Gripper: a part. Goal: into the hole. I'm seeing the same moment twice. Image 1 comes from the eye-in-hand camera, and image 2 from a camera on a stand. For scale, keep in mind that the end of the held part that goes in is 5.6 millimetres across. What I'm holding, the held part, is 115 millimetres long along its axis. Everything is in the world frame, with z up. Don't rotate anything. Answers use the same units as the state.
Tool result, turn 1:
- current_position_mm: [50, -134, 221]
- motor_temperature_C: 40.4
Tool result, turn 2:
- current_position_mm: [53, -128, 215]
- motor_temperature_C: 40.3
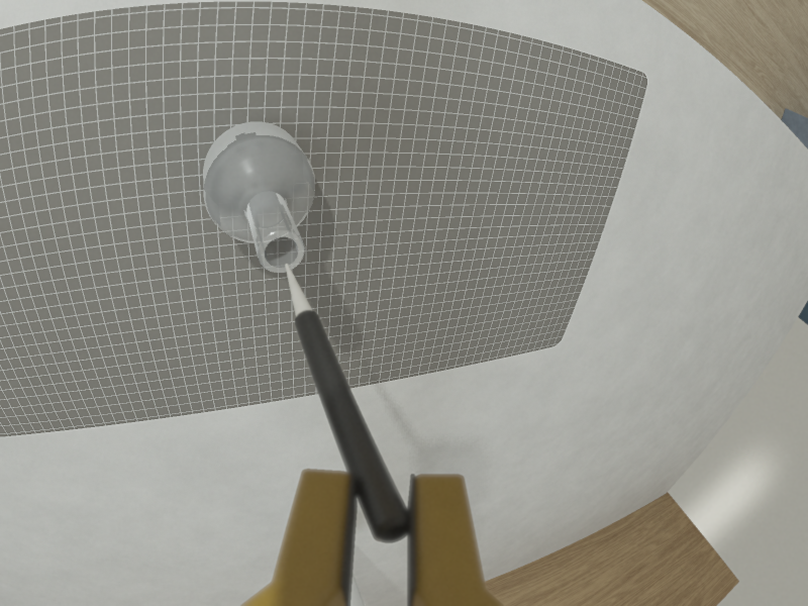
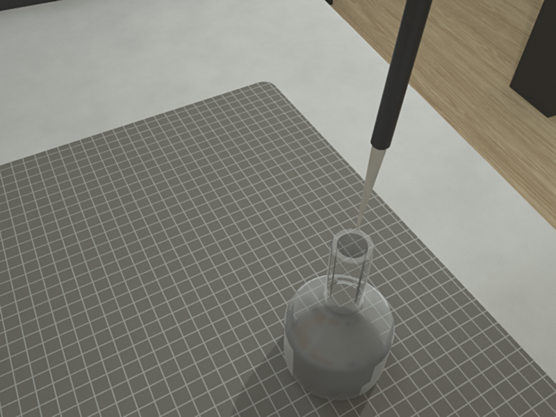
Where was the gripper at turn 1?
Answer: [50, -134, 221]

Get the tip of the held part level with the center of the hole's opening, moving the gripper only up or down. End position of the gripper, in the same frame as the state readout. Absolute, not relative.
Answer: [53, -128, 203]

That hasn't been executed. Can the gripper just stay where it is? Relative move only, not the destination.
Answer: [0, 0, 0]

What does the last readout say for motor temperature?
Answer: 40.3 C
